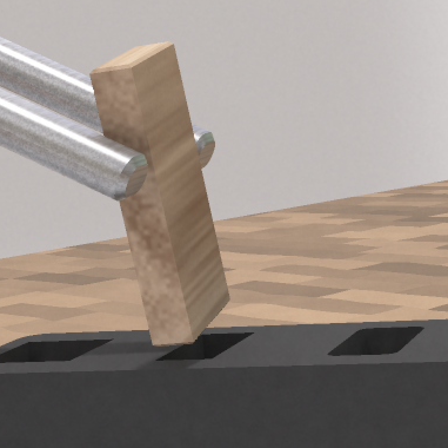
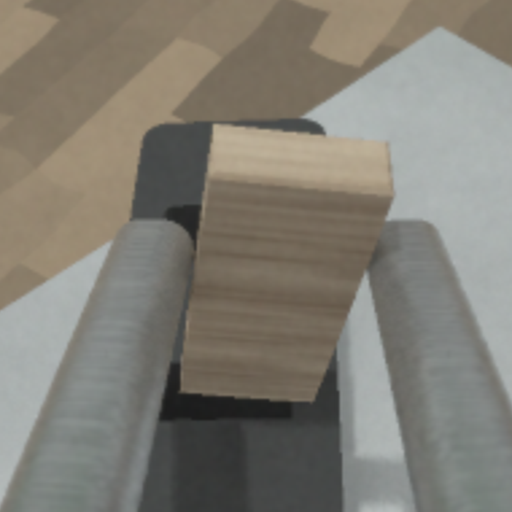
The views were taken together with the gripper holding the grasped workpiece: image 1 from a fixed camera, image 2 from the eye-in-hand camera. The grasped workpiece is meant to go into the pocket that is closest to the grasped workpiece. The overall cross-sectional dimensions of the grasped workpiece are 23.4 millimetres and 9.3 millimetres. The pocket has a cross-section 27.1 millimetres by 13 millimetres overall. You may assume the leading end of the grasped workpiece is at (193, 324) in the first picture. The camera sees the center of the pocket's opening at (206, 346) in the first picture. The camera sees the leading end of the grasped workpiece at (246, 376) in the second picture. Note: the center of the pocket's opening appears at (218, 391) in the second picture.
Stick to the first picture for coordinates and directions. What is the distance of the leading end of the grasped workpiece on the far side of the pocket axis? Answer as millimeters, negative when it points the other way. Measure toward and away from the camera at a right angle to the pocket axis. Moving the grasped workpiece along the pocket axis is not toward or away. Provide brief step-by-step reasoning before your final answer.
The first picture: leading end at (193, 324), pocket at (206, 346)
The second picture: leading end at (246, 376), pocket at (218, 391)
Let g be the gap along the axis, d the offset away from the first picture's camera, and s the offset to the right in the first picture
s ≈ -2.4 mm
In the first picture it looks 4.8 mm out along the axis: 0.98 g + 0.19 d = 4.8
In the second picture it looks 5.5 mm across the axis (right is positive): -0.98 d - 0.19 s = 5.5
Solving: g = 5.9 mm, d = -5.1 mm
Answer: -5.1
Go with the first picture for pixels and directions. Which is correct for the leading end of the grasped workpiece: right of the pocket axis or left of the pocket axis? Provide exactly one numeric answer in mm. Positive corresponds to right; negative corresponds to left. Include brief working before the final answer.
Leading end at (193, 324), pocket at (206, 346)
Gap along the axis ≈ 5.9 mm
Pushed straight in, it lands at (195, 351)
Its miss has a component of 11.3 px left
Scale that way ≈ 4.61 px/mm
Offset = 11.3 / 4.61 = 2.5 mm
Answer: -2.5
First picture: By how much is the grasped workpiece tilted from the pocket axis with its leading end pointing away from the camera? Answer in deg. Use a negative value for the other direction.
+9
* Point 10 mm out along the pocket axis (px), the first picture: (202, 300)
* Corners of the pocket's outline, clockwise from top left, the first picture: (154, 360), (202, 334), (255, 332), (211, 359)
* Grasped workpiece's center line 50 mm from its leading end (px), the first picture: (142, 101)
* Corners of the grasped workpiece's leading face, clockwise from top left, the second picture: (186, 351), (307, 361), (308, 400), (183, 390)
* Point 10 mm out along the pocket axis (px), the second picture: (213, 363)
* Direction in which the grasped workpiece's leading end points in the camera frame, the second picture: [-0.15, 0.74, 0.66]
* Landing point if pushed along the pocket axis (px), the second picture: (249, 392)
